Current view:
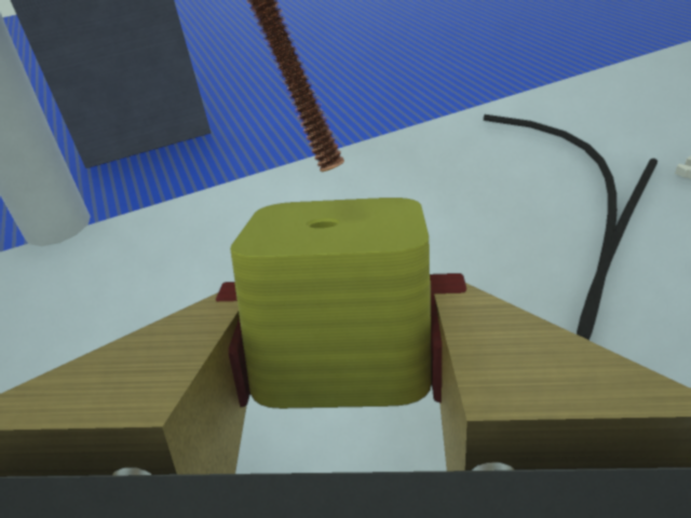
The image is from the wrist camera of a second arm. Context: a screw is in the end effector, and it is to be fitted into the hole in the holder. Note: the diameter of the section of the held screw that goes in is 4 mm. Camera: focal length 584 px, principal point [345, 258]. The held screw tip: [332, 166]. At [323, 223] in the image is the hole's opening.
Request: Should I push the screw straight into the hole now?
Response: Not yet. Swing the screw's back end 19° to the right, pivoting on its tip. Shift the screw 2.0 mm to the left and 4.0 mm further from the camera. Then guide it straight in.
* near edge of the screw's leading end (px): [332, 169]
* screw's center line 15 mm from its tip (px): [289, 64]
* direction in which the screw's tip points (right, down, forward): [0.38, 0.87, 0.32]
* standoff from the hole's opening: 9.4 mm
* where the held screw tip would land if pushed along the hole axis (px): [337, 229]
